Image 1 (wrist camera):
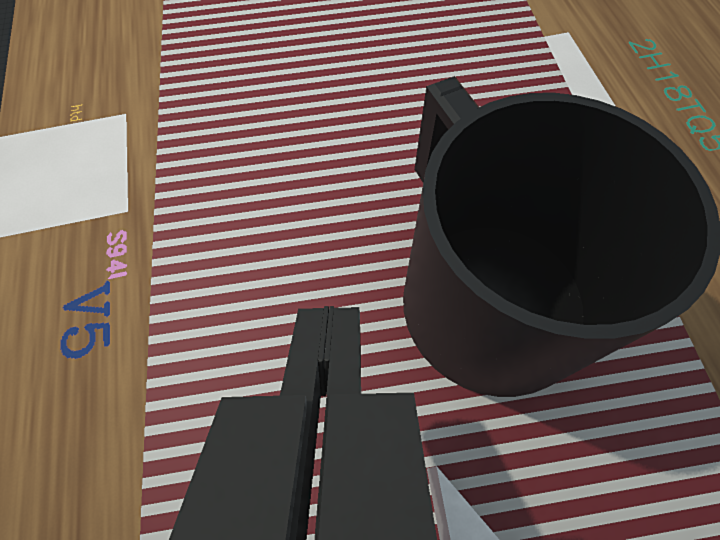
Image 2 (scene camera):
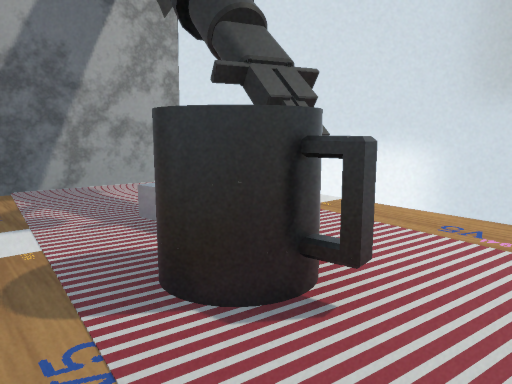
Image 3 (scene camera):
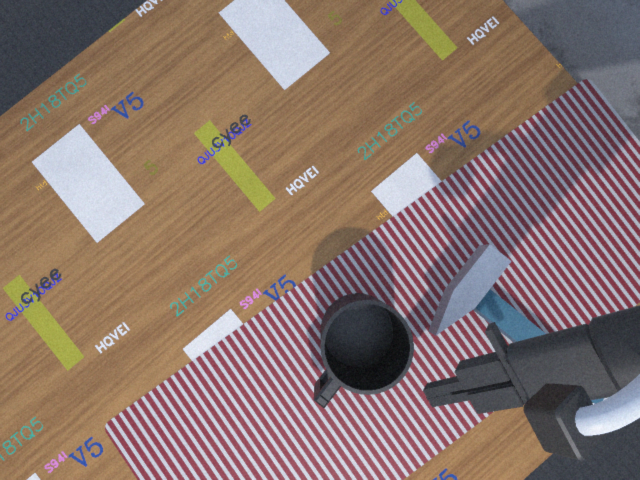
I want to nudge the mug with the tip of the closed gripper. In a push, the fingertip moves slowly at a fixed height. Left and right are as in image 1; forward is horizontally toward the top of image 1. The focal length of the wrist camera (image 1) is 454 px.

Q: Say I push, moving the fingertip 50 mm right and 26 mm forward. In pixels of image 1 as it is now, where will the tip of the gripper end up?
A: (491, 241)

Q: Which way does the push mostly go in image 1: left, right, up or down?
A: right

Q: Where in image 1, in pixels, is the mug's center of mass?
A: (508, 258)

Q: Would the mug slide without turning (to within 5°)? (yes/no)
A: yes

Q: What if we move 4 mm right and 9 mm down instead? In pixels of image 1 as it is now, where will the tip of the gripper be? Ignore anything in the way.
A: (345, 331)

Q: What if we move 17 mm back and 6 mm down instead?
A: (330, 386)

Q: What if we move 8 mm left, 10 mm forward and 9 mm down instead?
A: (307, 300)

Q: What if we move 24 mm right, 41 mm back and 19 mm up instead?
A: (431, 475)
